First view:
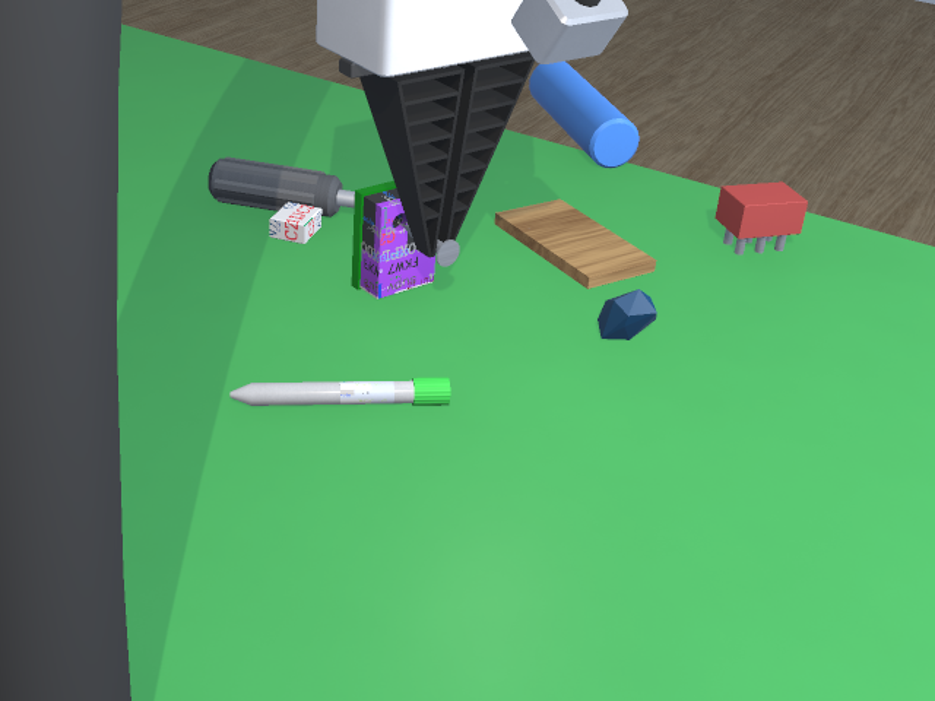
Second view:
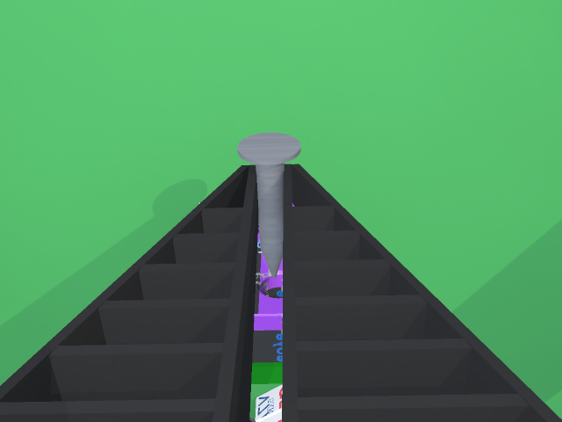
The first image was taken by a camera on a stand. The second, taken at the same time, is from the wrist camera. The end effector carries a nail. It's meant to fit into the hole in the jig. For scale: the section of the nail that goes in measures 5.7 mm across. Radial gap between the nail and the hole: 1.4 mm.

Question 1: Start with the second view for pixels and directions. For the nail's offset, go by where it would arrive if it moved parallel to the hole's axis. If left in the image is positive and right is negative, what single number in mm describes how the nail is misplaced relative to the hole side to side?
+1 mm

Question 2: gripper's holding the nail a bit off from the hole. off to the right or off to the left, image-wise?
to the left

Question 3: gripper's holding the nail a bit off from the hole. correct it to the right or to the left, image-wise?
to the right

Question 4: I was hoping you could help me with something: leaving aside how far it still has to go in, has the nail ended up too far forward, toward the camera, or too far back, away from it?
back

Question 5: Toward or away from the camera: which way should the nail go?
Toward the camera
